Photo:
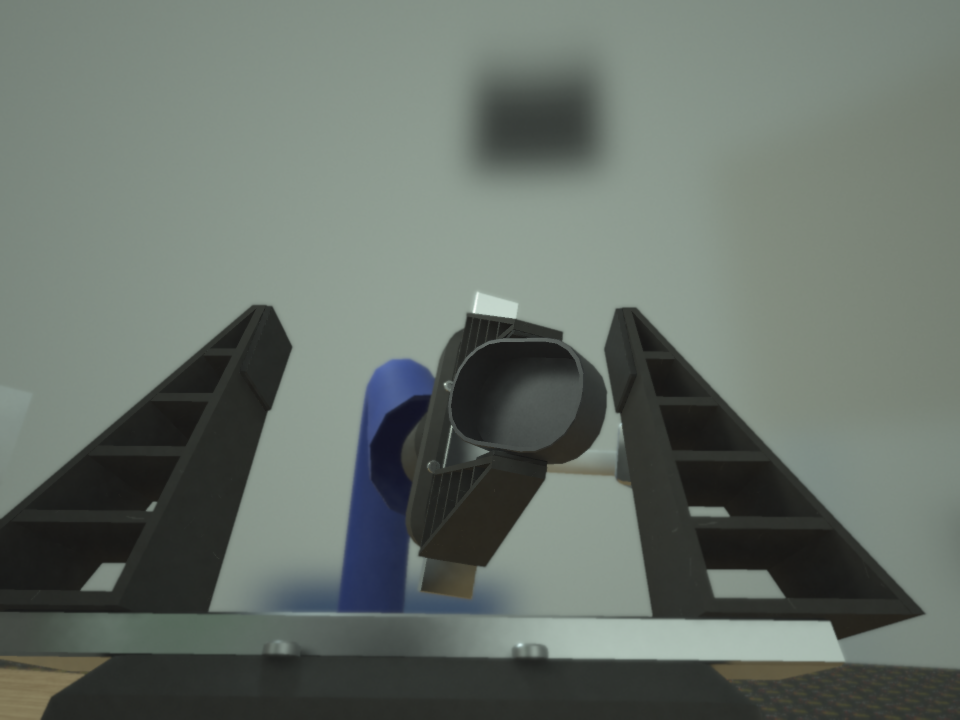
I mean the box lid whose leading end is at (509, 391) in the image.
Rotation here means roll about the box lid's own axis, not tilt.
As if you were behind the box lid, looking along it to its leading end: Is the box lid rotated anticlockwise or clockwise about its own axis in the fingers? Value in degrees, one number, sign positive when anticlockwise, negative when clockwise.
5

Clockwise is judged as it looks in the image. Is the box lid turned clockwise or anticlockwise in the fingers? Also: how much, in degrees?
5° clockwise

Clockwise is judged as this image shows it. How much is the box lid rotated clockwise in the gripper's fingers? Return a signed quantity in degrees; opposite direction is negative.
5

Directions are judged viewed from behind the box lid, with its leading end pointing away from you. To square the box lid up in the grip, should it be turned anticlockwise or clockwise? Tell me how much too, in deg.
5° clockwise
